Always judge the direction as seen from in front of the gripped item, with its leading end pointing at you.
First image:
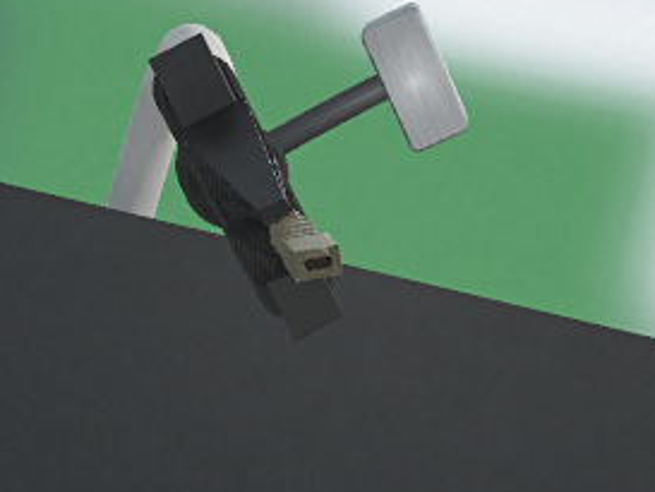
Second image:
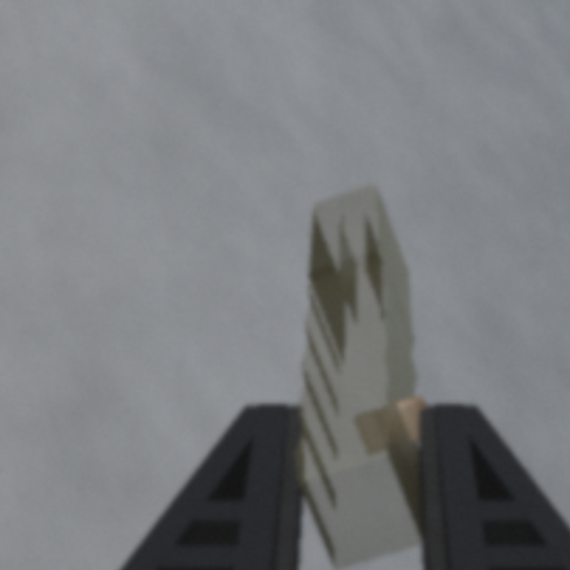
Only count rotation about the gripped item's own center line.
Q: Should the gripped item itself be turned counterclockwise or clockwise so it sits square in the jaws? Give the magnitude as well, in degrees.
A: Counterclockwise, 19.4°
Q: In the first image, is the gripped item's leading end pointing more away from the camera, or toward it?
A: Toward
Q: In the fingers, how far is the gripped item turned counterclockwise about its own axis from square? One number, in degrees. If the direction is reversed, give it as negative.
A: -19.4
